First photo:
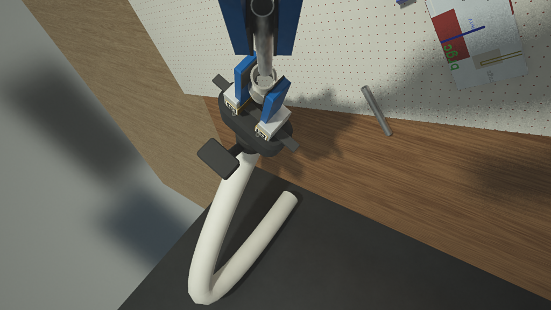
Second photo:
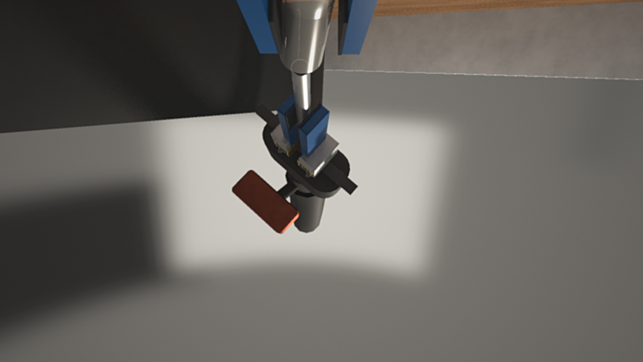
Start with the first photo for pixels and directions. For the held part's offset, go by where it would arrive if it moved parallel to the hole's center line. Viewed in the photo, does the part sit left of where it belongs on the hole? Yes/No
No
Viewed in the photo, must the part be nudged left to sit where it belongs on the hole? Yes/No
Yes
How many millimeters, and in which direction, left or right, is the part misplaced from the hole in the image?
1.1 mm, right
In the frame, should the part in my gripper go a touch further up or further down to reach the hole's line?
down
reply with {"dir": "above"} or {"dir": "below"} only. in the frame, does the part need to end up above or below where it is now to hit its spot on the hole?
{"dir": "below"}
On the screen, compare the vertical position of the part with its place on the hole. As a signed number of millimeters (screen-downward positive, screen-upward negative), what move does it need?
+2.0 mm
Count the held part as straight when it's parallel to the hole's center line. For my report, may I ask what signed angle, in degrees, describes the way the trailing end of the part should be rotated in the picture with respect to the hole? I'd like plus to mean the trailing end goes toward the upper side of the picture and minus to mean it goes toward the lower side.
-8°
